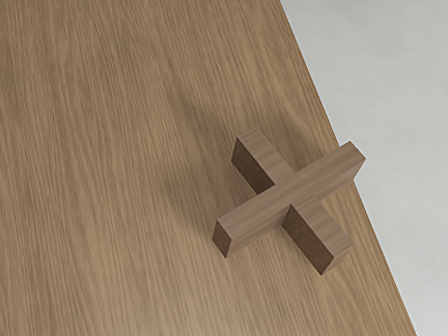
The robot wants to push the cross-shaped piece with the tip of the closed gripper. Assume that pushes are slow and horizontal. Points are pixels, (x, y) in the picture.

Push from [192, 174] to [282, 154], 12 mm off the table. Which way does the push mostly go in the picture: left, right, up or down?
right

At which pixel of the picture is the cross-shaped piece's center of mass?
[288, 199]

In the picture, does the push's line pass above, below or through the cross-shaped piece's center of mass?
Above it

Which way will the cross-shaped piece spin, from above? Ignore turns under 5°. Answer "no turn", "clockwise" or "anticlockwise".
clockwise
